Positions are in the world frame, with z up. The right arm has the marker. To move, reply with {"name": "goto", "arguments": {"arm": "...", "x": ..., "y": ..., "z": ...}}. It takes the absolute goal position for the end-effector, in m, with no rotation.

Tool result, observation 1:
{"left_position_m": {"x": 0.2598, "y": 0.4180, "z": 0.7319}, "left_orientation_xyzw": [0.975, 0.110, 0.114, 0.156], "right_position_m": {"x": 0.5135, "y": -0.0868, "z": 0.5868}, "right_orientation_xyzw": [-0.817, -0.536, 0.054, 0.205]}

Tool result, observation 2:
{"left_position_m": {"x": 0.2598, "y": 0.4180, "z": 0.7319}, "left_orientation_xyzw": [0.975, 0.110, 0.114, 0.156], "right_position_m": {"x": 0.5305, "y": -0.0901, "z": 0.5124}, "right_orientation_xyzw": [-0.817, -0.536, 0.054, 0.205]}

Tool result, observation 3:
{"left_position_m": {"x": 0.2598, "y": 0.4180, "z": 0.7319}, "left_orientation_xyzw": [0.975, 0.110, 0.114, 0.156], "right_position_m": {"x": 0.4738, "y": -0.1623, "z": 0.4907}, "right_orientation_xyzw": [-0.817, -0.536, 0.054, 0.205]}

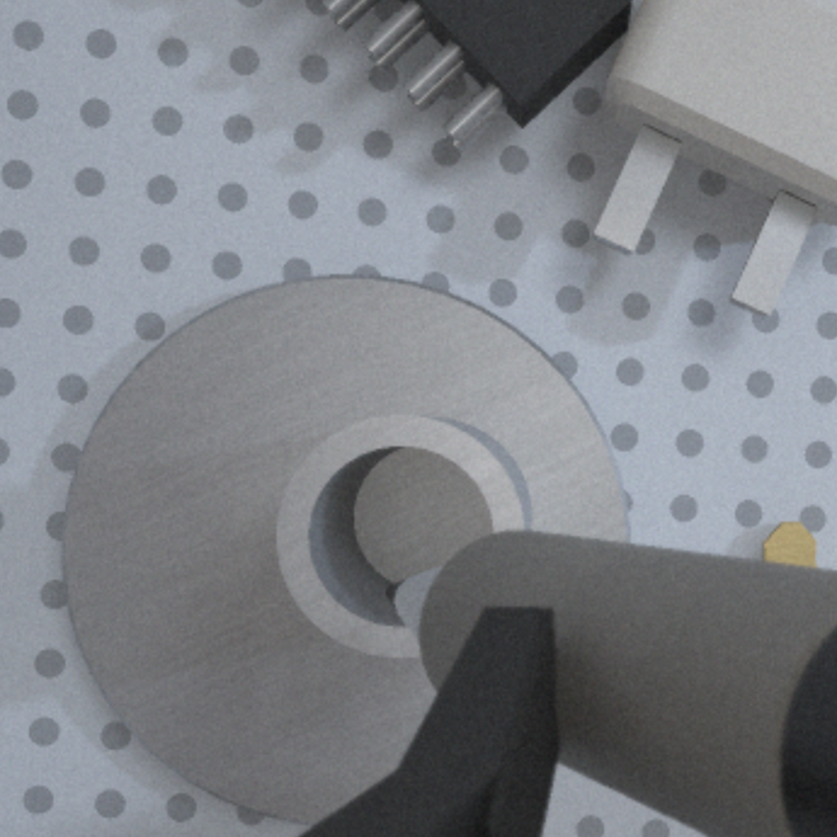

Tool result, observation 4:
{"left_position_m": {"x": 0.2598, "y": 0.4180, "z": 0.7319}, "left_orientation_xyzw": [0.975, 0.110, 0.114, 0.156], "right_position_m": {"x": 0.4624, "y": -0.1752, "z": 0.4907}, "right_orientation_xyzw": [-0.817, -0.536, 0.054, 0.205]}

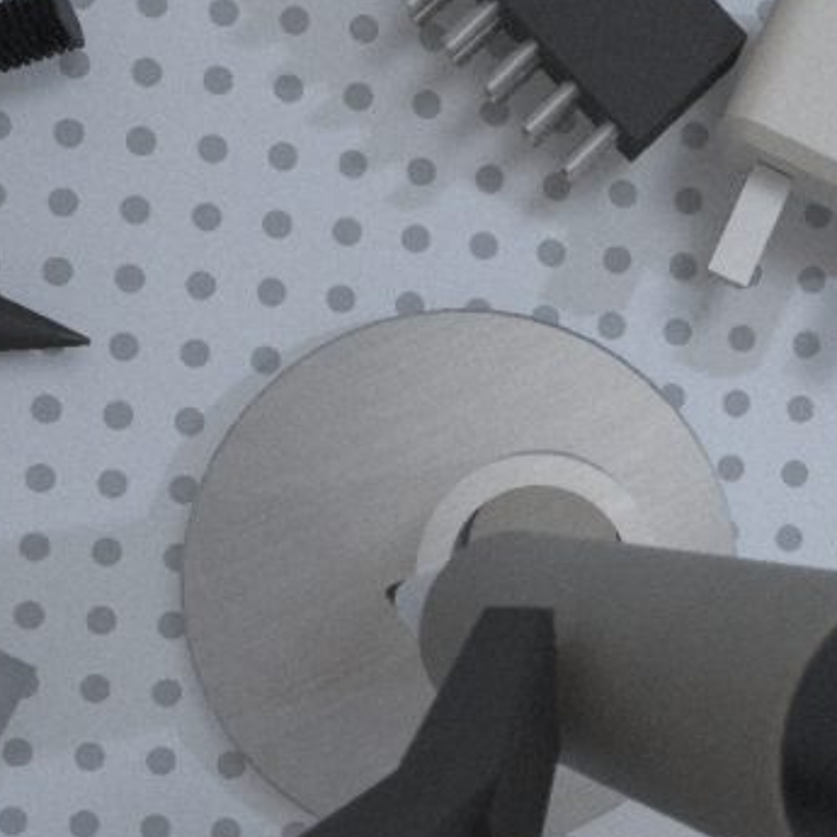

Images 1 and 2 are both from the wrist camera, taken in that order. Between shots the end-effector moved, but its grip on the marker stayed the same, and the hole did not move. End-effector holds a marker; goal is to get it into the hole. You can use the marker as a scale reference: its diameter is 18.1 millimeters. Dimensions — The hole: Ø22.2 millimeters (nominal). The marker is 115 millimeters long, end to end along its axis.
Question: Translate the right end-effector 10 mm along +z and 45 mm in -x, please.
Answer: {"name": "goto", "arguments": {"arm": "right", "x": 0.4174, "y": -0.1752, "z": 0.5007}}

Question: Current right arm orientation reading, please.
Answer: [-0.817, -0.536, 0.054, 0.205]
